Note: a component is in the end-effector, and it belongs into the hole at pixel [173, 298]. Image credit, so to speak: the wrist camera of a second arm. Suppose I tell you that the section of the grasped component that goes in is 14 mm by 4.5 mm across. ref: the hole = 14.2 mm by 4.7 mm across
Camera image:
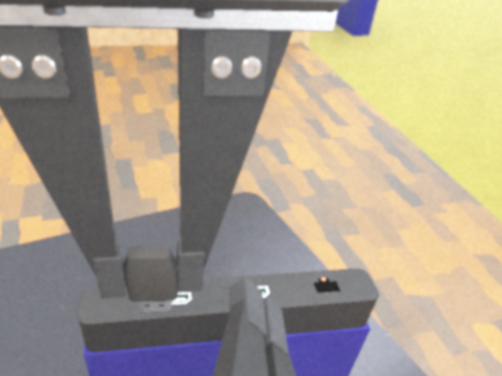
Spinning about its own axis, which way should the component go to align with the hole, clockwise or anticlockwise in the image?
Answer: It should go anticlockwise.
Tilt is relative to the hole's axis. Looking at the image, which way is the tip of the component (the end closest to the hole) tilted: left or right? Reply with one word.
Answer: right
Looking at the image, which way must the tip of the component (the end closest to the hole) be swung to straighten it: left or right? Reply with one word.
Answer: left
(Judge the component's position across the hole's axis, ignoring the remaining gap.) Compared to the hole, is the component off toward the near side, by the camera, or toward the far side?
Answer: Toward the near side, 11 mm.
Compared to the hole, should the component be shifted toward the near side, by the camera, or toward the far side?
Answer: Toward the far side, 11 mm.
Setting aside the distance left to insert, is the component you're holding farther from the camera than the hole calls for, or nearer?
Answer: Nearer
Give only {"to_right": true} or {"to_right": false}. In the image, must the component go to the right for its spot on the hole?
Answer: {"to_right": true}
